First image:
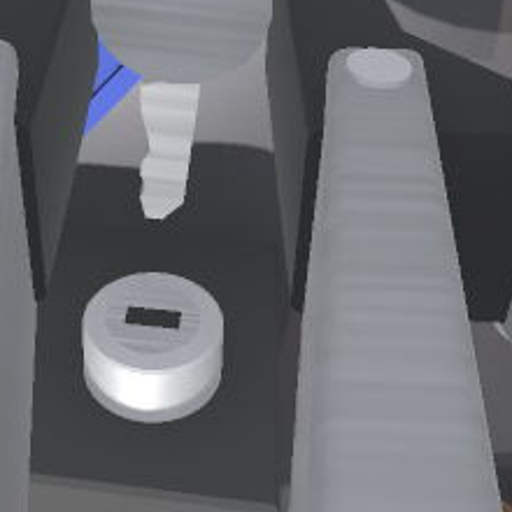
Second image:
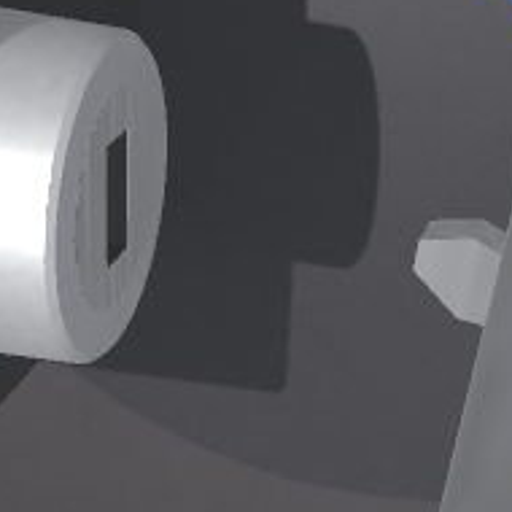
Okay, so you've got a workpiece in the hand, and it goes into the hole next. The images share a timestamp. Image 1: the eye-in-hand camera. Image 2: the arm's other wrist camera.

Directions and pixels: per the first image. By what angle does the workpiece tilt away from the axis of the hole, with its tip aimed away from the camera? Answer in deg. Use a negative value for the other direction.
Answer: +5
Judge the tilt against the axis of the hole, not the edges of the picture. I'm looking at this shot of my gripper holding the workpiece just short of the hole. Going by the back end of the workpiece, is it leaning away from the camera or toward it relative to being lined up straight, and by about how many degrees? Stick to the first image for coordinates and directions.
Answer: Toward the camera, 5°
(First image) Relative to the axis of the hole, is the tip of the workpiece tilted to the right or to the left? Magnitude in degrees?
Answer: Left, 5°
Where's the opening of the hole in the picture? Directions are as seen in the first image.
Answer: [153, 317]
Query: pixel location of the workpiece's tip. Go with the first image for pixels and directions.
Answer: [154, 211]
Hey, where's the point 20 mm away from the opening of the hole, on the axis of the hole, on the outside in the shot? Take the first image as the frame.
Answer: [154, 191]
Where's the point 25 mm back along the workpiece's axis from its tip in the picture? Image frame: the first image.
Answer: [176, 39]
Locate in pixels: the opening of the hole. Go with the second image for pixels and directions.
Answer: [116, 198]
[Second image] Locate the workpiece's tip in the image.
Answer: [421, 245]
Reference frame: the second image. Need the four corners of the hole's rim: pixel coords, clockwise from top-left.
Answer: [105, 146], [126, 127], [126, 247], [106, 269]
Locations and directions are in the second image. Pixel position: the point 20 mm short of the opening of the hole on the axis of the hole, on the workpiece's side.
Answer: [475, 254]
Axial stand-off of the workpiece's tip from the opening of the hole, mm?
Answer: 16.9 mm
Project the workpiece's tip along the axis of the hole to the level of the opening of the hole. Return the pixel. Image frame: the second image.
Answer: [117, 198]
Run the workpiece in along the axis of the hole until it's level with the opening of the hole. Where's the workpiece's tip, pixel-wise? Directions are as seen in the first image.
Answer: [153, 316]
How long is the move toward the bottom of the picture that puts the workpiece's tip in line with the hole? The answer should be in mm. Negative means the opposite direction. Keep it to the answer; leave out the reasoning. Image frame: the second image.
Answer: 0.0
